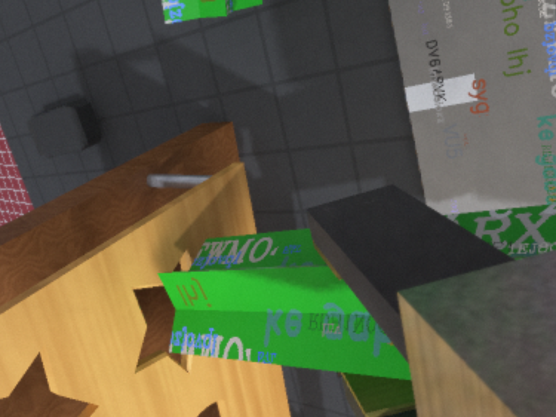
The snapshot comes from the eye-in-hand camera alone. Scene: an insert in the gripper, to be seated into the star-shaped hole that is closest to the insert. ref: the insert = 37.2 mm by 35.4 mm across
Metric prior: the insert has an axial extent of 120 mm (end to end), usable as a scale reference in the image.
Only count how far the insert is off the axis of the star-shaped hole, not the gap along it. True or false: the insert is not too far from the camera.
False
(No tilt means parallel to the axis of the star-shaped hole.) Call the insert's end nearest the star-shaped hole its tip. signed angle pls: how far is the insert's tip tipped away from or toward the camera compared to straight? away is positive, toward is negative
+7°
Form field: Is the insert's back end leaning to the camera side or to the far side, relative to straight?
The back end leans 7° to the camera side.
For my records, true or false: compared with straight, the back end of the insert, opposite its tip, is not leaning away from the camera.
True
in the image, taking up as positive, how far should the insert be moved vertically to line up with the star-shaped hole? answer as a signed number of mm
-6.4 mm
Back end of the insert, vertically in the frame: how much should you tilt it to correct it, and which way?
8°, down
